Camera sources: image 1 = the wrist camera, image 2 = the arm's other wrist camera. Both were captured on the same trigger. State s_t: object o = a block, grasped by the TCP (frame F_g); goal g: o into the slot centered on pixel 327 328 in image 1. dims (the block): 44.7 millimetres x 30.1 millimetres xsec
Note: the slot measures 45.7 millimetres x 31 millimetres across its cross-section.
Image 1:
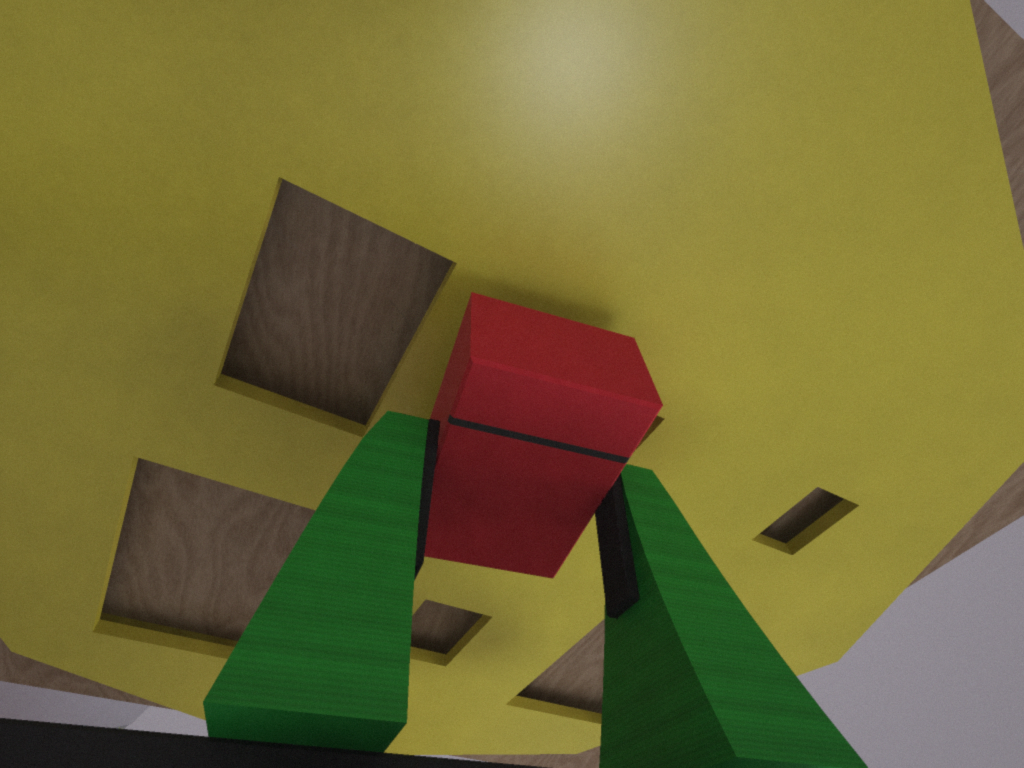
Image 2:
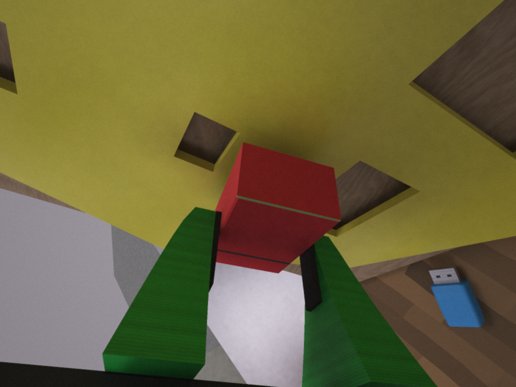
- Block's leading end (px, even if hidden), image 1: [513, 410]
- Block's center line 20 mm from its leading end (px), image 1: [519, 486]
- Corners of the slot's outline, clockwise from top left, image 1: [278, 176], [456, 263], [362, 437], [213, 385]
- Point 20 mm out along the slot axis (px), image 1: [302, 393]
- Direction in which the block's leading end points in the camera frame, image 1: [-0.04, -0.60, 0.80]
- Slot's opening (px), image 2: [346, 205]
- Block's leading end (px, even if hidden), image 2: [265, 193]
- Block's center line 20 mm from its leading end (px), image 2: [262, 243]
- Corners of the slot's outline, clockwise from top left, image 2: [284, 217], [360, 160], [420, 191], [336, 237]
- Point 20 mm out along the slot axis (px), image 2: [352, 249]
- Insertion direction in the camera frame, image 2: [0.07, -0.81, 0.59]
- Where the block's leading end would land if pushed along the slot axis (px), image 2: [266, 178]
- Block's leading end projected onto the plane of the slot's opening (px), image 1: [510, 387]
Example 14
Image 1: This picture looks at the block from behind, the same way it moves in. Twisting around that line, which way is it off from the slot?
Counterclockwise.
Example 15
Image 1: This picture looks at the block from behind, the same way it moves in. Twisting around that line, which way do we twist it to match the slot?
Clockwise.
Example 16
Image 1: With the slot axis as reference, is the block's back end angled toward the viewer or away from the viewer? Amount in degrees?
0°
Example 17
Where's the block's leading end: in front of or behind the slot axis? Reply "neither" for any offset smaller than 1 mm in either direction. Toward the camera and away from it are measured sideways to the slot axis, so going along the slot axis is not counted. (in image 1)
Behind
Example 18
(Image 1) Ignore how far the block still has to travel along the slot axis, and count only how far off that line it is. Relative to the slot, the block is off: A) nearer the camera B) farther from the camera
B
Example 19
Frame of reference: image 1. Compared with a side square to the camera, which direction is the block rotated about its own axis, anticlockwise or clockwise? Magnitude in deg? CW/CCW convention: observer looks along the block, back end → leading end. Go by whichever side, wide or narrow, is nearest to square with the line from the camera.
Clockwise, 23°
